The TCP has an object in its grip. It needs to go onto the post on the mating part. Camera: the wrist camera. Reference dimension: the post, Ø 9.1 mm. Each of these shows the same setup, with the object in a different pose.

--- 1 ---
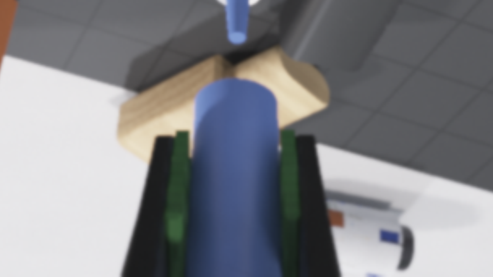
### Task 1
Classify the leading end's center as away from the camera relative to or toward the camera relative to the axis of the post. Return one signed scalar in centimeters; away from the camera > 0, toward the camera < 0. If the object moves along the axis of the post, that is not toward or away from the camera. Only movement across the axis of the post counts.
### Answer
0.00
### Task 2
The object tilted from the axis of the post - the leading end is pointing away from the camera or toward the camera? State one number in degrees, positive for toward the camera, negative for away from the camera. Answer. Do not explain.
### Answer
0.0
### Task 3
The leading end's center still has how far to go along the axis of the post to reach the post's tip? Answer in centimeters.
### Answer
1.28 cm

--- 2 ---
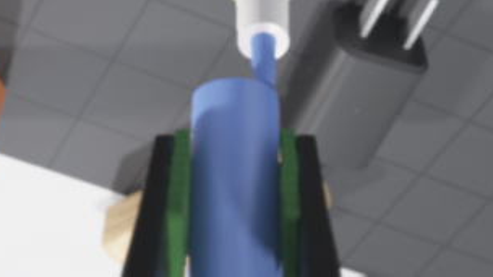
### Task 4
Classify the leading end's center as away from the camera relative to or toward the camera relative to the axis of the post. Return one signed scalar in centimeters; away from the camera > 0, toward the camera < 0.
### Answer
-0.02
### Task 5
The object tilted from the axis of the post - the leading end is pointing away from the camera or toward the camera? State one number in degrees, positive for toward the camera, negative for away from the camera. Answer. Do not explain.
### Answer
18.0
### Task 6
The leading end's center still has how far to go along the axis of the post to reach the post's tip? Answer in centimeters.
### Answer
0.20 cm
